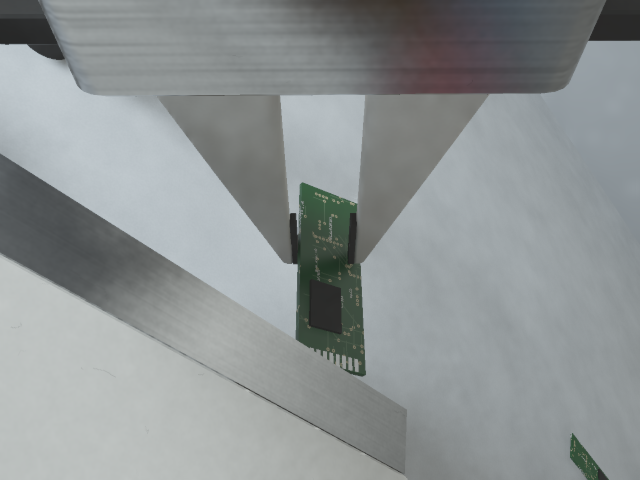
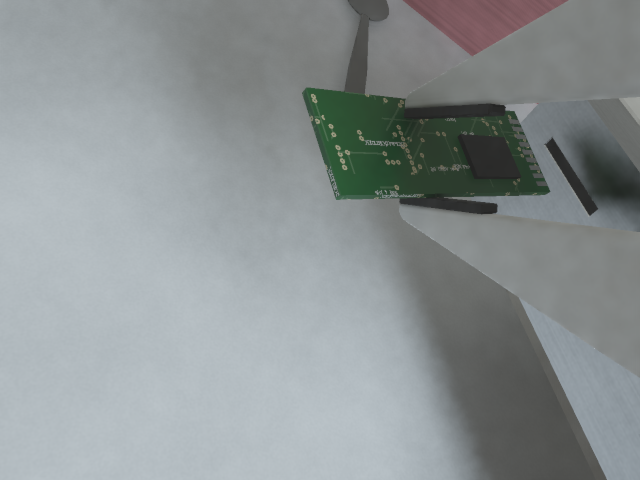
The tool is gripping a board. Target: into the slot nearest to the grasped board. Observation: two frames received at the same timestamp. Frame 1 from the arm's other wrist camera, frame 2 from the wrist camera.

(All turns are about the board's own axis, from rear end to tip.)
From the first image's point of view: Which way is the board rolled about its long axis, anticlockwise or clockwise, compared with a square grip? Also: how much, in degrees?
Clockwise, 32°
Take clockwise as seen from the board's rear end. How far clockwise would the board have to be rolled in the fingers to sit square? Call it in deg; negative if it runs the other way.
32
